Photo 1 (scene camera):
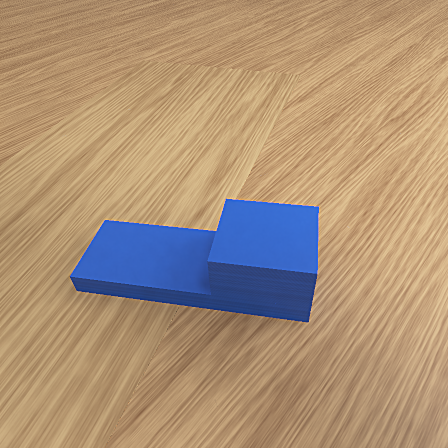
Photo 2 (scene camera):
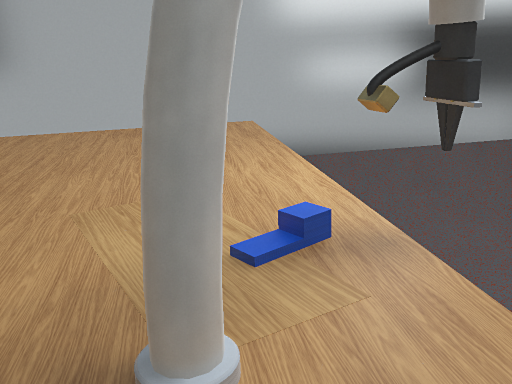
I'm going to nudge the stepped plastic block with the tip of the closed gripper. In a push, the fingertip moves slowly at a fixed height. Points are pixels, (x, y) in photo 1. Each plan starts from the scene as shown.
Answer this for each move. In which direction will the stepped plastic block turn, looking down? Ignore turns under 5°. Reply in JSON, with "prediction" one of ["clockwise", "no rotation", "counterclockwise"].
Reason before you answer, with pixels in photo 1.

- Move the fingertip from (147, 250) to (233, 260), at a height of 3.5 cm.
Center of mass: (225, 259)
Looking along the push, its line passes 1.6 cm right of the center of mass.
Pushing on the right turns it counterclockwise.
Answer: {"prediction": "counterclockwise"}

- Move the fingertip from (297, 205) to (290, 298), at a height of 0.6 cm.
Center of mass: (225, 259)
Looking along the push, its line passes 4.2 cm left of the center of mass.
Pushing on the left turns it clockwise.
Answer: {"prediction": "clockwise"}

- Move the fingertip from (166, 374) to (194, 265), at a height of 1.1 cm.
Center of mass: (225, 259)
Looking along the push, its line passes 2.0 cm left of the center of mass.
Pushing on the left turns it clockwise.
Answer: {"prediction": "clockwise"}

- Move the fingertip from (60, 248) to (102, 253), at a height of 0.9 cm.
Center of mass: (225, 259)
The line of the push goes through the center of mass.
That leaves almost no lever to turn it.
Answer: {"prediction": "no rotation"}

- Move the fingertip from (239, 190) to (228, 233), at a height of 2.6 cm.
Center of mass: (225, 259)
The line of the push goes through the center of mass.
That leaves almost no lever to turn it.
Answer: {"prediction": "no rotation"}

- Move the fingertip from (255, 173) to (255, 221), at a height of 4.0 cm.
Center of mass: (225, 259)
Looking along the push, its line passes 1.9 cm left of the center of mass.
Pushing on the left turns it clockwise.
Answer: {"prediction": "clockwise"}
